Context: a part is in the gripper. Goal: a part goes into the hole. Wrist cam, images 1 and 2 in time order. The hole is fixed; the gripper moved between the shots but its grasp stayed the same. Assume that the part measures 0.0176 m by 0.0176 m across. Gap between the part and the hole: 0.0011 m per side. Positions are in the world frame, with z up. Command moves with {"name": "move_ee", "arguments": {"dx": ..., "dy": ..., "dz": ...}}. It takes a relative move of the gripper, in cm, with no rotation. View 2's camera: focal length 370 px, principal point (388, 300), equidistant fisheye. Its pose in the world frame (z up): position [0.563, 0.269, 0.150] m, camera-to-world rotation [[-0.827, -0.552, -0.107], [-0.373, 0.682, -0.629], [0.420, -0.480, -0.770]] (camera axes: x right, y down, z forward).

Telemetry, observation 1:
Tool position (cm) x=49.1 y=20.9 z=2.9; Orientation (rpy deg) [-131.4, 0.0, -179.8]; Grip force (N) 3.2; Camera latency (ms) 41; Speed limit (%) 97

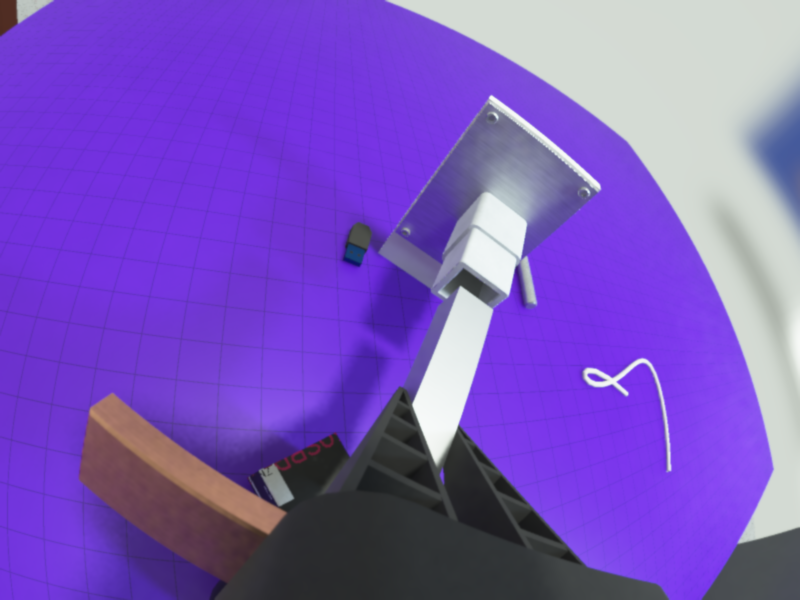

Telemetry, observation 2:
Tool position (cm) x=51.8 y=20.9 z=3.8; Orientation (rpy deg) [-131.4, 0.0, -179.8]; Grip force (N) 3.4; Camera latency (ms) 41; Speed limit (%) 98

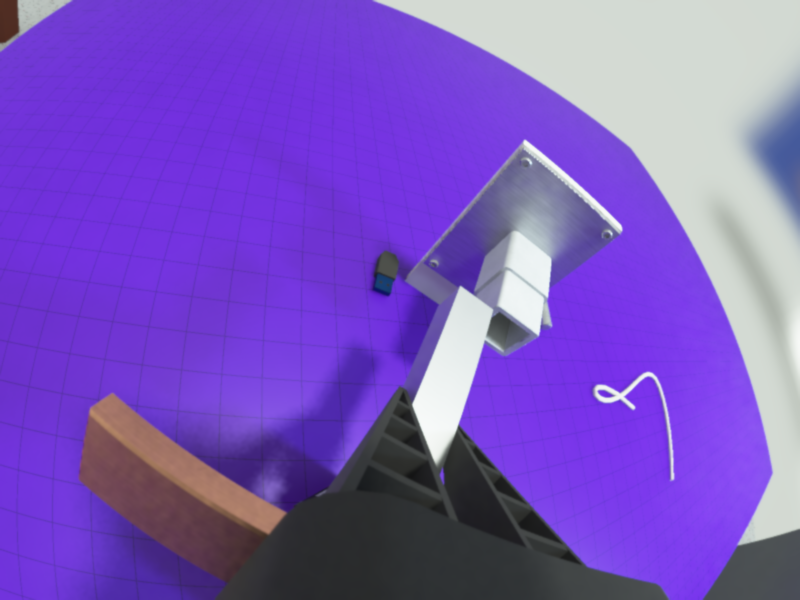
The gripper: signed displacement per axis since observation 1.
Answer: x=2.7 y=0.0 z=0.9
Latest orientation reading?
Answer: [-131.4, 0.0, -179.8]
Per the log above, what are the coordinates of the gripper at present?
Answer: x=51.8 y=20.9 z=3.8
